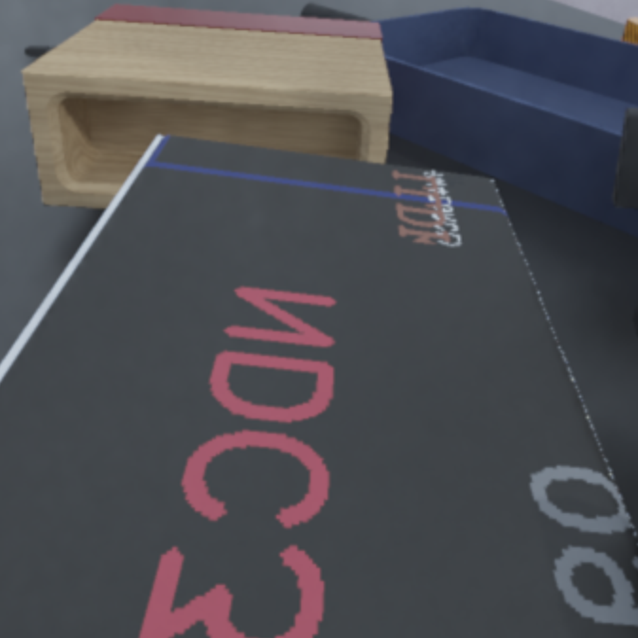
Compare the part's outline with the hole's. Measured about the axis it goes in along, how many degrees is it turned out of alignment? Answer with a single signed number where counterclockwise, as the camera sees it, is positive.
-4 degrees
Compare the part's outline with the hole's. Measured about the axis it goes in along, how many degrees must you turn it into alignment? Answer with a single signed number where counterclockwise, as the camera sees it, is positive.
+4 degrees
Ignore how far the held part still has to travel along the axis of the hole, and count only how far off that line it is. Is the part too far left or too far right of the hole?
right
